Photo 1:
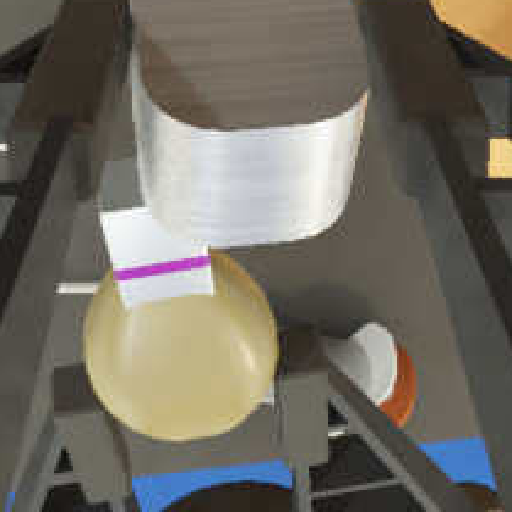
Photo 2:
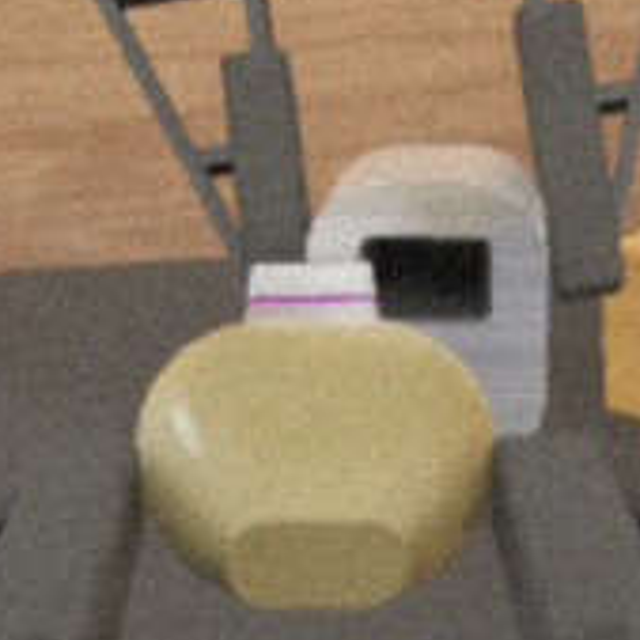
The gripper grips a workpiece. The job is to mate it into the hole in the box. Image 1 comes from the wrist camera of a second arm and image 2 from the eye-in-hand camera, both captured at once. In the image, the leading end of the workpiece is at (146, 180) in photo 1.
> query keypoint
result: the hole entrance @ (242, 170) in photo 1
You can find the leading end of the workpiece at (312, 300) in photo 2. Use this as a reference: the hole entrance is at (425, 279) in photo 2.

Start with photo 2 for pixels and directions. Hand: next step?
Swing the workpiece's back end 7° left, pivoting on its tip. Shift the workpiece 10 mm right and 5 mm toward the camera. Then guide it straight in.
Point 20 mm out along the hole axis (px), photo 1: (234, 270)
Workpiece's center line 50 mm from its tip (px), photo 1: (190, 386)
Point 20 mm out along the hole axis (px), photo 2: (412, 339)
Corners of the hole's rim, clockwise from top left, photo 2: (364, 241), (486, 241), (485, 318), (365, 316)
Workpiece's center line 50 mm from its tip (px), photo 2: (316, 501)
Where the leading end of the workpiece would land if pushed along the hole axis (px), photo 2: (314, 293)
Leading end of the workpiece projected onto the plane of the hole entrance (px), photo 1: (146, 168)
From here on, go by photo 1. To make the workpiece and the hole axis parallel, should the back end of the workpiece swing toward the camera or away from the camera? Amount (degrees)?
Toward, 1°
